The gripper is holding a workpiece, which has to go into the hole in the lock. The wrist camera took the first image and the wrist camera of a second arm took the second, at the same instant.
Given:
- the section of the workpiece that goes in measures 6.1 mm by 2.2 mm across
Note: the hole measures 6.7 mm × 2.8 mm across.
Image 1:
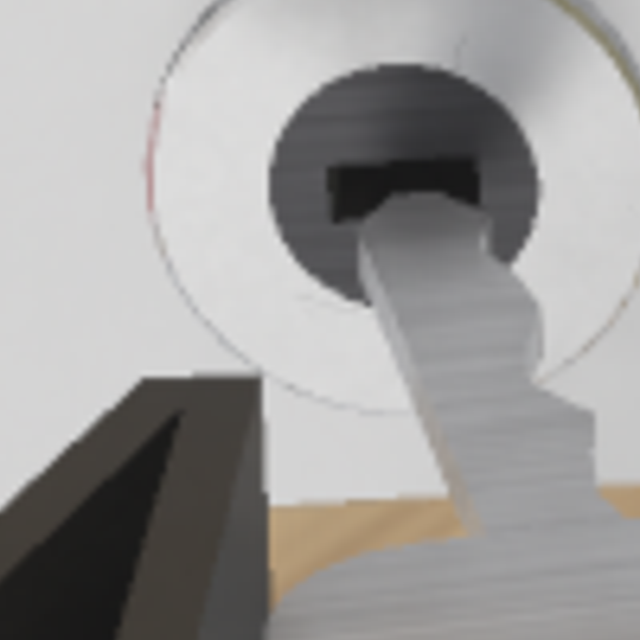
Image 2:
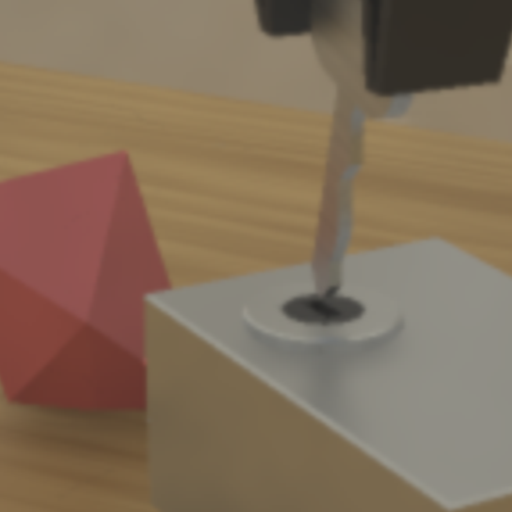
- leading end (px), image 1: (414, 215)
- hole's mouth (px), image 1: (403, 189)
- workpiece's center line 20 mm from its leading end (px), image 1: (505, 413)
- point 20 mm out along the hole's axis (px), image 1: (375, 391)
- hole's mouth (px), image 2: (323, 309)
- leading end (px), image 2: (325, 293)
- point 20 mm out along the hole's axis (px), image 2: (324, 177)
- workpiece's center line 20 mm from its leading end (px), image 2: (343, 173)
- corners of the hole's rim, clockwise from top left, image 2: (303, 303), (319, 300), (343, 315), (327, 318)
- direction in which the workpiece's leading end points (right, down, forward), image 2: [-0.17, 0.78, 0.61]
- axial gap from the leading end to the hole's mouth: 2.8 mm
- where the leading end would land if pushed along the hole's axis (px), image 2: (324, 310)
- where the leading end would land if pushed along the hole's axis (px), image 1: (417, 190)
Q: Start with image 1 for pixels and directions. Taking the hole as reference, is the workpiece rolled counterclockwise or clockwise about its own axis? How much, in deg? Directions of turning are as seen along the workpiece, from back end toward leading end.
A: clockwise, 4 degrees
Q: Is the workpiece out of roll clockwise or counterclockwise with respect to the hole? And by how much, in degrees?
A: clockwise, 4 degrees
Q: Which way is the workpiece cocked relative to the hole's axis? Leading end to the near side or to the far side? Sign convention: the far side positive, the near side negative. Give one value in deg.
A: +3
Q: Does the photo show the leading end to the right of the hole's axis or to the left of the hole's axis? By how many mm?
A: right, 0.6 mm
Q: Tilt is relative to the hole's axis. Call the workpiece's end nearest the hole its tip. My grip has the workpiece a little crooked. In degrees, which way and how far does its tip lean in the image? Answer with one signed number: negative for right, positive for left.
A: 13°
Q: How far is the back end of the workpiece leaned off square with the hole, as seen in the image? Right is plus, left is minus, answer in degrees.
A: 13°
